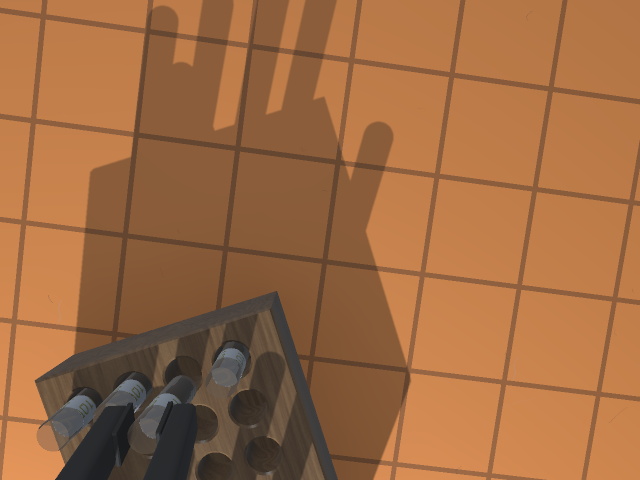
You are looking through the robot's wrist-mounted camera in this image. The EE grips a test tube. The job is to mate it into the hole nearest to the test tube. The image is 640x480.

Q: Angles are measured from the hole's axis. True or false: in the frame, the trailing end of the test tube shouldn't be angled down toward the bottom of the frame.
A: False
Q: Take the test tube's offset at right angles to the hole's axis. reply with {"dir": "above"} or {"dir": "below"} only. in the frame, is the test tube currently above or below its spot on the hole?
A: {"dir": "below"}
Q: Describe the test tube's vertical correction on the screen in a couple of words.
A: Move it up
